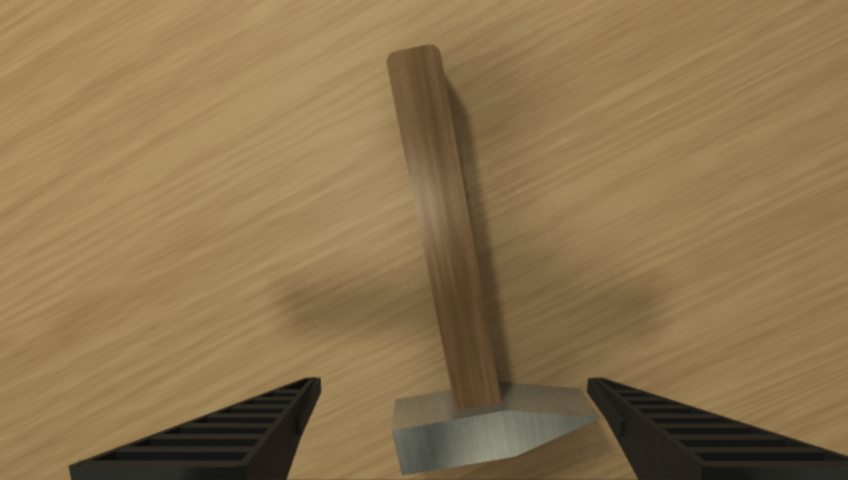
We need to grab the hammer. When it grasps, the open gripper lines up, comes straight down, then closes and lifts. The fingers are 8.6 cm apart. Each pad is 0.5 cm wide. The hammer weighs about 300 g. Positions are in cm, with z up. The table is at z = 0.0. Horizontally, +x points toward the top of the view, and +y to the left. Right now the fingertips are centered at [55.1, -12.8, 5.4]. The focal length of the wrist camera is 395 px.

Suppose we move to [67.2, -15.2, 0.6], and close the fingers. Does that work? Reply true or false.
false

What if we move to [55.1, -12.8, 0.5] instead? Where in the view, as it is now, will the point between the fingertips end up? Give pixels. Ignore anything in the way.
[445, 325]

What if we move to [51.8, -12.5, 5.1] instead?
[443, 465]

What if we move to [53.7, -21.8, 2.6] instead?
[671, 378]

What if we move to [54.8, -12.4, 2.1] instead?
[438, 345]
